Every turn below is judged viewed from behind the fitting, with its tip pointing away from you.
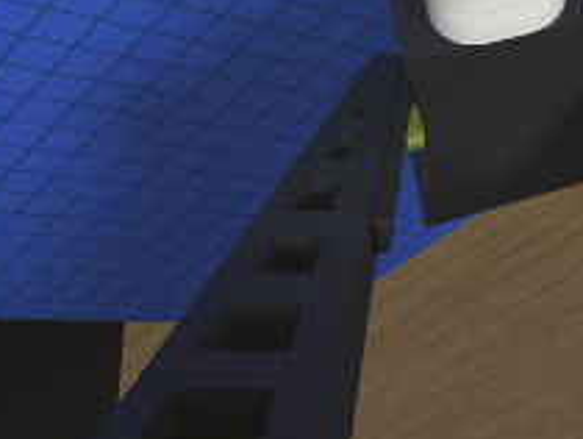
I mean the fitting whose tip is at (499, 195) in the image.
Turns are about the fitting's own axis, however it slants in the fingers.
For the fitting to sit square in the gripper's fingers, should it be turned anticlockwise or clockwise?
clockwise
